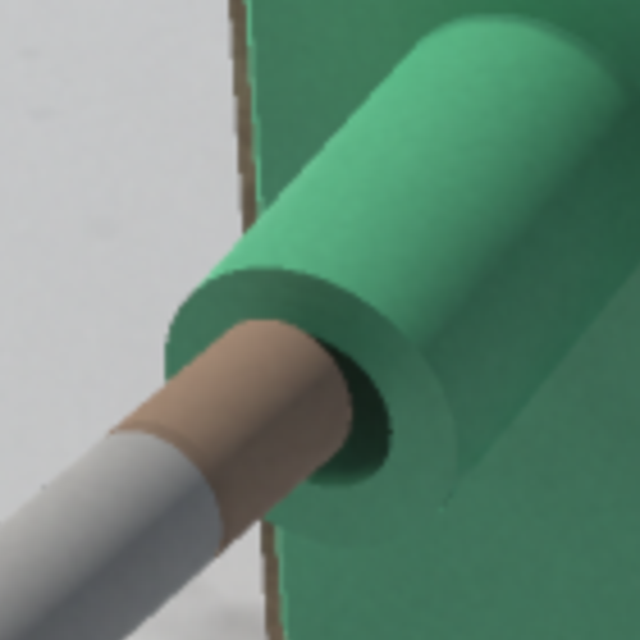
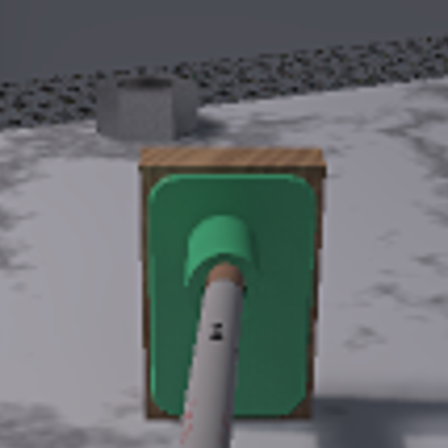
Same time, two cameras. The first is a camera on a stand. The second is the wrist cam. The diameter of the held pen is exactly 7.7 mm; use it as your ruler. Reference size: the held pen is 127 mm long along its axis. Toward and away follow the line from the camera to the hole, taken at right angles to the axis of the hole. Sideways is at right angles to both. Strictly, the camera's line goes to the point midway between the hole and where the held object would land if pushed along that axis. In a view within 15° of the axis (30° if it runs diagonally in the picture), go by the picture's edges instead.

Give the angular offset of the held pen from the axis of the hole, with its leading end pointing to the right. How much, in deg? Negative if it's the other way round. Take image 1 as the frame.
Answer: 6

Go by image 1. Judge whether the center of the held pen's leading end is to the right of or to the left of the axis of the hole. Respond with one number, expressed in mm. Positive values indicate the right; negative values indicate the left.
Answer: -1.4

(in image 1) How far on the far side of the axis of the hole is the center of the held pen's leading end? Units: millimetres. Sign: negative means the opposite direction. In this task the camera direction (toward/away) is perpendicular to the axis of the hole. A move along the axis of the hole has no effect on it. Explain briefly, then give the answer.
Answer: Image 1: leading end at [292, 382], hole at [309, 409]
Image 2: leading end at [225, 280], hole at [225, 289]
Let g be the gap along the axis, d the offset away from image 1's camera, and s the offset to the right in image 1
s ≈ -1.4 mm
In image 1 it looks -0.5 mm out along the axis: 0.7 g + 0.71 d = -0.5
In image 2 it looks 0.3 mm across the axis (right is positive): -0.62 d + 0.78 s = 0.3
Solving: g = 1.6 mm, d = -2.2 mm
Answer: -2.2
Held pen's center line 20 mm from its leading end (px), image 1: [65, 579]
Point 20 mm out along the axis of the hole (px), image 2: [227, 326]
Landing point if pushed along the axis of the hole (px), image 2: [225, 277]
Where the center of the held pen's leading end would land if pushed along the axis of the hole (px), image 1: [308, 363]
